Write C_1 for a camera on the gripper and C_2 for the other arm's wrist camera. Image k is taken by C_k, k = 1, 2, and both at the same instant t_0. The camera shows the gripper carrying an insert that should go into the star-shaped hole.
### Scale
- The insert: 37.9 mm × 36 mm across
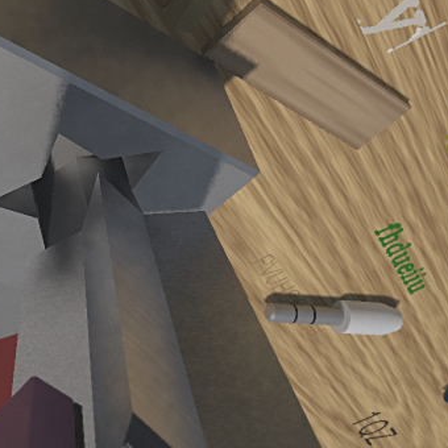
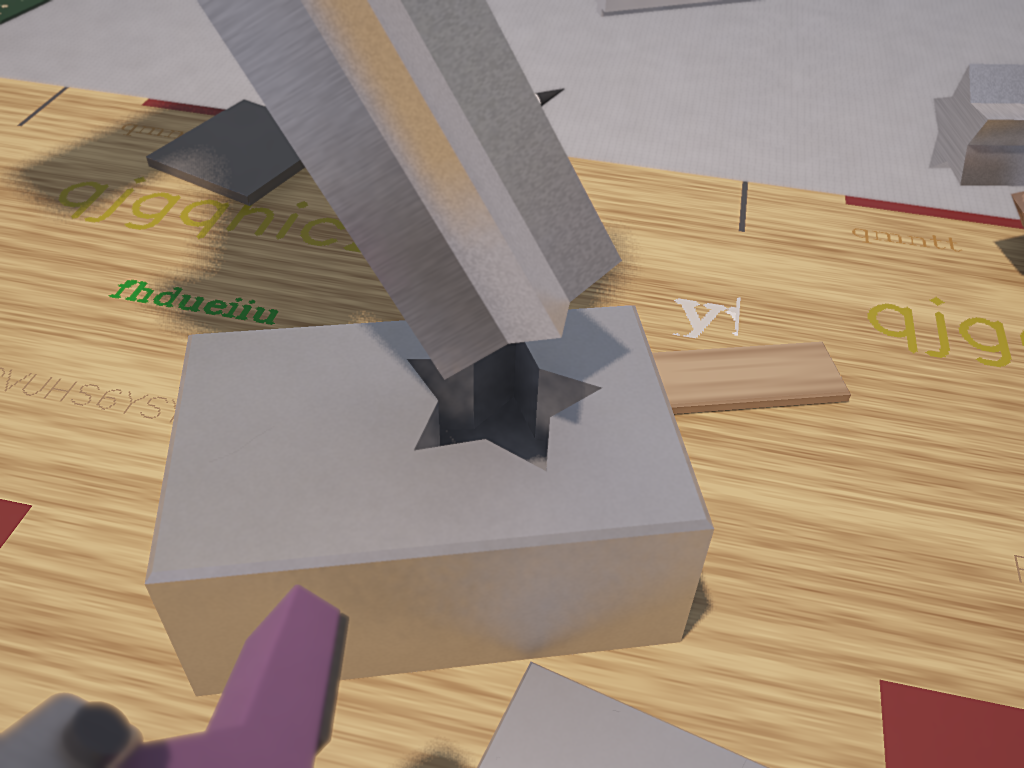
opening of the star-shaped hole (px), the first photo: [81, 194]
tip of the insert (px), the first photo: [123, 262]
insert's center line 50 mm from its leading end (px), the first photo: [143, 376]
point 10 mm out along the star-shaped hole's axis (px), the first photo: [89, 230]
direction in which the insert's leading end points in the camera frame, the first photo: [-0.05, -0.15, 0.99]
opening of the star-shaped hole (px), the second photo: [497, 395]
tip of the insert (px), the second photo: [523, 312]
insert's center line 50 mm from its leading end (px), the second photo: [373, 57]
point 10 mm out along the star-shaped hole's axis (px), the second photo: [498, 357]
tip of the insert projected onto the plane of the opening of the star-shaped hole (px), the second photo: [520, 384]
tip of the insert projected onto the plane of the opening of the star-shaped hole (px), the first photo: [105, 194]
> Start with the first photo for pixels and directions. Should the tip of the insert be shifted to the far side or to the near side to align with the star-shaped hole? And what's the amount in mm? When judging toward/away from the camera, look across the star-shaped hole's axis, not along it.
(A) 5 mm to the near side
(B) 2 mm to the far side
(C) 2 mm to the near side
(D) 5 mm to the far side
C
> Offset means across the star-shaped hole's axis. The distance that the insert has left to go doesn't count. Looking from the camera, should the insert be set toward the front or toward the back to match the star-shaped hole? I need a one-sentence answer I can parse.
It should be set toward the front.
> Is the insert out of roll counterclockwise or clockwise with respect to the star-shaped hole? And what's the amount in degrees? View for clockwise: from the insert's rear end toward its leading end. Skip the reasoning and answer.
clockwise, 1 degree
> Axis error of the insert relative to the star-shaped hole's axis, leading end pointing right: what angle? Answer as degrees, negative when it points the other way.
2
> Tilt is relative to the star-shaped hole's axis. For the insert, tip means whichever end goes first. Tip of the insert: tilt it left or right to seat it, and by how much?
Left by 2°
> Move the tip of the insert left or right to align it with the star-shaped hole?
left
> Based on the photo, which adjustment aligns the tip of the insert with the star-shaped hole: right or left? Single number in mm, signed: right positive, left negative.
-5
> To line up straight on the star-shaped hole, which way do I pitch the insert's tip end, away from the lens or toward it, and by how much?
Toward the lens, 35°
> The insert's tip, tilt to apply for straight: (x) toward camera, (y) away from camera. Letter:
x
